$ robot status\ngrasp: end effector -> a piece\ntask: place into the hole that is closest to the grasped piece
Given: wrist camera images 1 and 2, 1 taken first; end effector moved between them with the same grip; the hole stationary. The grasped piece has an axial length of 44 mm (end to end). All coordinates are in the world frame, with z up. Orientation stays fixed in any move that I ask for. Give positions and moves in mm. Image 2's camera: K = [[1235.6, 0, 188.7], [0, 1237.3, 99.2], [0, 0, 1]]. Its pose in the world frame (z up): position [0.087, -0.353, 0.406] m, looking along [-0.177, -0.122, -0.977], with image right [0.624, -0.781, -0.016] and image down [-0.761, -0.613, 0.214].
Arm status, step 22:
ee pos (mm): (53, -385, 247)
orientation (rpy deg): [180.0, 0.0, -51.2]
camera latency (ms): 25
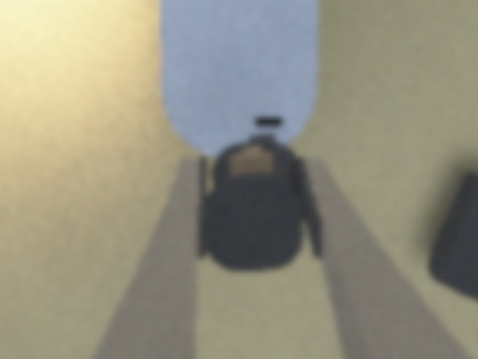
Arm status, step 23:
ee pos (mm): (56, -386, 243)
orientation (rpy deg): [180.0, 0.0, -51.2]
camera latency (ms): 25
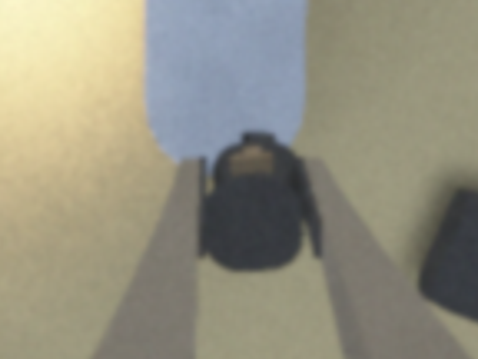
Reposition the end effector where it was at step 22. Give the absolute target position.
(53, -385, 247)
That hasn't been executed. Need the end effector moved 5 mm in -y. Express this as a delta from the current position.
(0, -5, 0)
